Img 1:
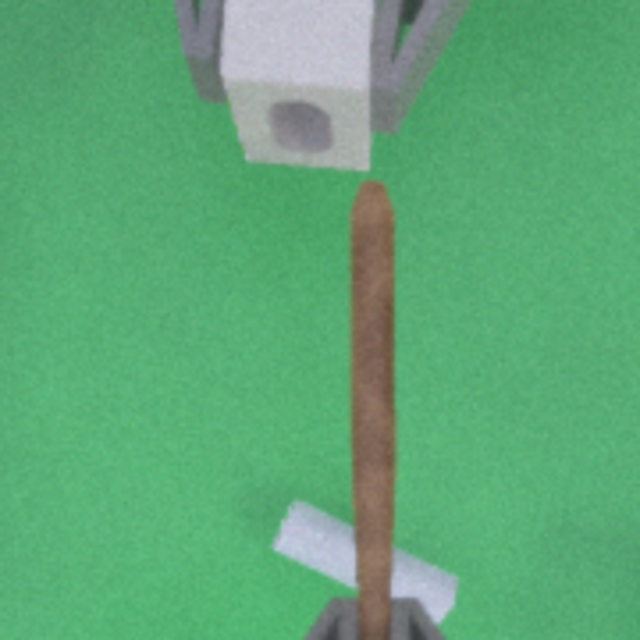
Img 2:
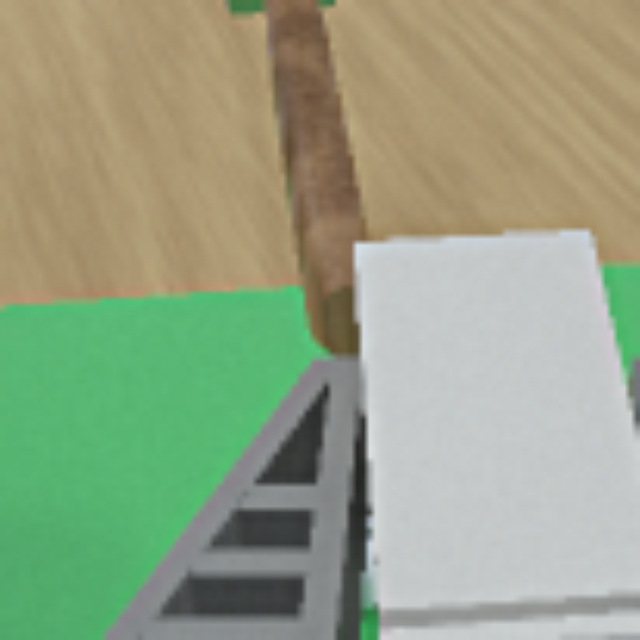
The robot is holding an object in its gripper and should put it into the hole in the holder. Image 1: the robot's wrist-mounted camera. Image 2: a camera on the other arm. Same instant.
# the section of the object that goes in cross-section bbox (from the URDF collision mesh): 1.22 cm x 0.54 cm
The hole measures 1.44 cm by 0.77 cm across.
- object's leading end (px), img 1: (372, 193)
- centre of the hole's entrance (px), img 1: (301, 128)
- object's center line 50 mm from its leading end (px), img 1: (374, 593)
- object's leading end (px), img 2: (345, 324)
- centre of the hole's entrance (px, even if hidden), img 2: (473, 363)
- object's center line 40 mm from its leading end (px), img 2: (295, 44)
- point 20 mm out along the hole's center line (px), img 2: (452, 212)
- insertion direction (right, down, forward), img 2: [0.09, 0.67, -0.74]
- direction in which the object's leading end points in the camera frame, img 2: [0.17, 0.70, -0.69]
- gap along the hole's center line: 6.8 mm
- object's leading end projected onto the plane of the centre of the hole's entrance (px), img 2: (349, 379)
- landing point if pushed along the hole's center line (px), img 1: (376, 137)
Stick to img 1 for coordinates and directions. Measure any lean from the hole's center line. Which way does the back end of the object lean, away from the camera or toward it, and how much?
Toward the camera, 4 degrees.
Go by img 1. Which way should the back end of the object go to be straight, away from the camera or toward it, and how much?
Away from the camera, 4 degrees.
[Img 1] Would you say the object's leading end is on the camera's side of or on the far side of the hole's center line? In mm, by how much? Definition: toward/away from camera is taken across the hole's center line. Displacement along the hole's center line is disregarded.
far side, 0.3 mm
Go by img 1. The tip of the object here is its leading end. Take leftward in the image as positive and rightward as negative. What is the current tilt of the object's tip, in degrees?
4°
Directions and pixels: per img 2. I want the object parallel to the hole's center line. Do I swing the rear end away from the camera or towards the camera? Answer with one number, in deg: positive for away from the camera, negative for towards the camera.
3
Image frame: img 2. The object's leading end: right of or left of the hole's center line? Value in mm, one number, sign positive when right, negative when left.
-9.3
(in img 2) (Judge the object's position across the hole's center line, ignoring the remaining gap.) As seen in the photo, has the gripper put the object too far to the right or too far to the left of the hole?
It has put it too far to the left.
